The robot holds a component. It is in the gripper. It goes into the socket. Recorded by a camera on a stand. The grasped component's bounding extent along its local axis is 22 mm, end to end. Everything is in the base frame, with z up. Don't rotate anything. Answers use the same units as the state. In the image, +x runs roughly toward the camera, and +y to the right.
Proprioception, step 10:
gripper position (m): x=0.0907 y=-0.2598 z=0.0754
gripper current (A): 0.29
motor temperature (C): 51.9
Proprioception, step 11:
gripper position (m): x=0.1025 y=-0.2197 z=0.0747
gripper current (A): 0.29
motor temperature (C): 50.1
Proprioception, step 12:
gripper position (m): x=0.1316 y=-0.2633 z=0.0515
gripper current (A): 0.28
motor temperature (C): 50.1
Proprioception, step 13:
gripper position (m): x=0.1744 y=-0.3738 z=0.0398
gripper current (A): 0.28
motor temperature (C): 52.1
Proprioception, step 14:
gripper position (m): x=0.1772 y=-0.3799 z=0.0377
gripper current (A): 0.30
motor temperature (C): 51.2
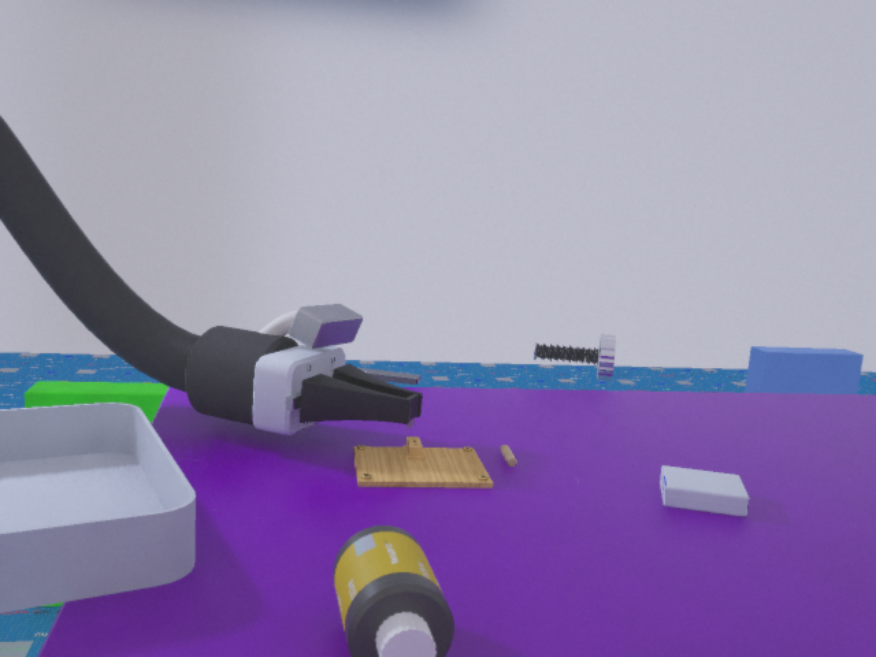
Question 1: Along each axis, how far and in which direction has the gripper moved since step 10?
x=0.0865 y=-0.1201 z=-0.0377
